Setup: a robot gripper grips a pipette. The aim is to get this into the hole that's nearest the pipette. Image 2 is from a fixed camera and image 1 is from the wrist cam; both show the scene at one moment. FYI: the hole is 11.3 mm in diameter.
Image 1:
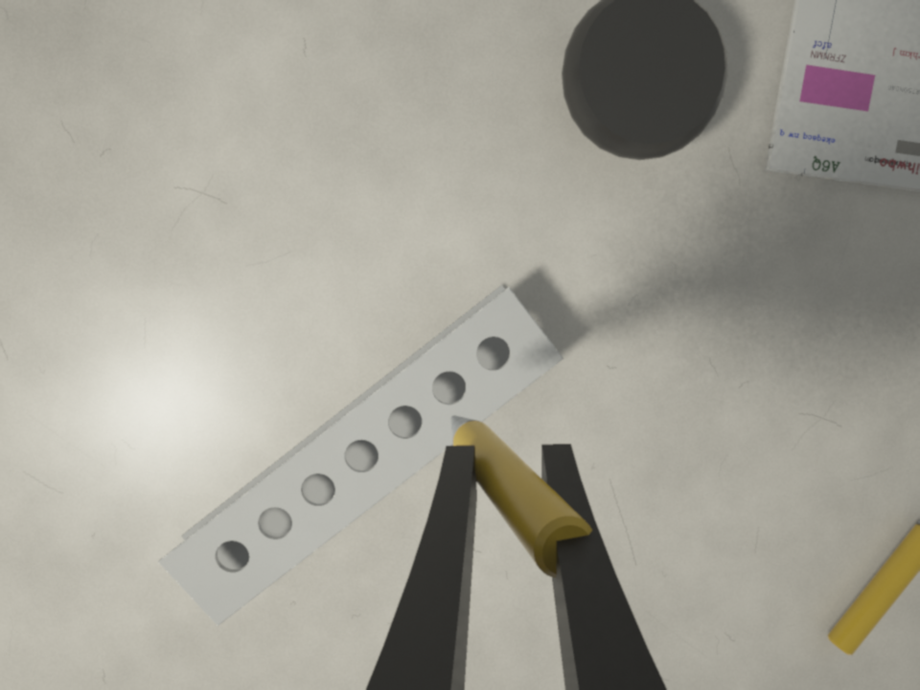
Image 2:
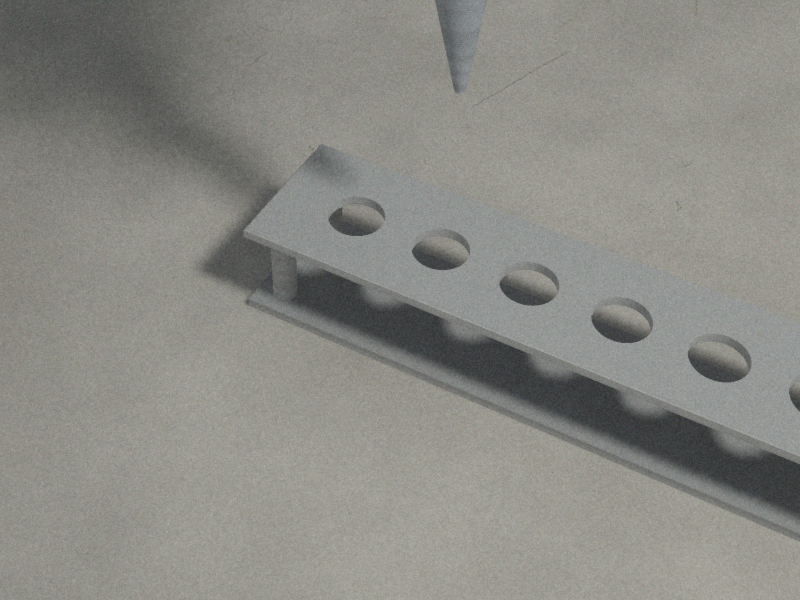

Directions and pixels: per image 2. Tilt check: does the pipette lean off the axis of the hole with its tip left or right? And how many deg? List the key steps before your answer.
Tip at (460, 90)
10 mm back along its center line: (460, 36)
If it were straight, that would be at (464, 41)
The difference has a component of 4.7 px left
At about 6.14 px/mm, that's 4.7 / 6.14 = 0.8 mm
Its back end leans asin(0.8 / 10) = 5° that way, so its tip points right
Answer: 5 degrees right

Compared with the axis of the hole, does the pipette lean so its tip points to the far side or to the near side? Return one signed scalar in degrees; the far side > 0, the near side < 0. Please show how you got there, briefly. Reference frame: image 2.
Tip at (460, 90)
10 mm back along its center line: (460, 36)
If it were straight, that would be at (464, 41)
The difference has a component of 5.7 px to the far side
At about 3.57 px/mm, that's 5.7 / 3.57 = 1.6 mm
Its back end leans asin(1.6 / 10) = 9° that way, so its tip points to the near side
Answer: -9

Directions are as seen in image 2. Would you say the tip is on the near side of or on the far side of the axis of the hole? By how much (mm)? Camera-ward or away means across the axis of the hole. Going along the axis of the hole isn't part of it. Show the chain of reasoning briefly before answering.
Tip at (460, 90), hole at (440, 249)
Gap along the axis ≈ 37.2 mm
Pushed straight in, it lands at (445, 247)
Its miss has a component of 1.7 px to the far side
Scale that way ≈ 3.66 px/mm
Offset = 1.7 / 3.66 = 0.5 mm
Answer: 0.5 mm to the far side

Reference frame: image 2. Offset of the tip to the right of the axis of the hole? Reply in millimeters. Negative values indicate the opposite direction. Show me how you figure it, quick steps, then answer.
Tip at (460, 90), hole at (440, 249)
Gap along the axis ≈ 37.2 mm
Pushed straight in, it lands at (445, 247)
Its miss has a component of 4.0 px right
Scale that way ≈ 5.22 px/mm
Offset = 4.0 / 5.22 = 0.8 mm
Answer: 0.8

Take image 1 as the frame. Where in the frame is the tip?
(454, 418)

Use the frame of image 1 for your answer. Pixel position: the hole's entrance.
(449, 388)

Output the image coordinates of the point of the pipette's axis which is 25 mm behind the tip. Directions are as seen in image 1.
(477, 446)

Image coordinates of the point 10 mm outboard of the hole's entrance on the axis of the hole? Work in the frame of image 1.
(450, 394)

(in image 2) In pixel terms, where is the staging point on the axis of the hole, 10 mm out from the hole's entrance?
(444, 210)

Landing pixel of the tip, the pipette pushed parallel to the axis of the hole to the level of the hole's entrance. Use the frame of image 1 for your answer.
(449, 390)

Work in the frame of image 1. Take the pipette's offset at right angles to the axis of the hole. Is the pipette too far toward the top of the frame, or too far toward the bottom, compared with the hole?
Too far toward the bottom

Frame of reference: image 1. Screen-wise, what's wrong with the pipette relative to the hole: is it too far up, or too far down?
It's too far down on the screen.

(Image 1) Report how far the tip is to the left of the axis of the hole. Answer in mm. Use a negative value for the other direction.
0.0

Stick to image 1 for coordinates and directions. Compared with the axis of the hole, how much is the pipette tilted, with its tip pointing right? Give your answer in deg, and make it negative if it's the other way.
-10
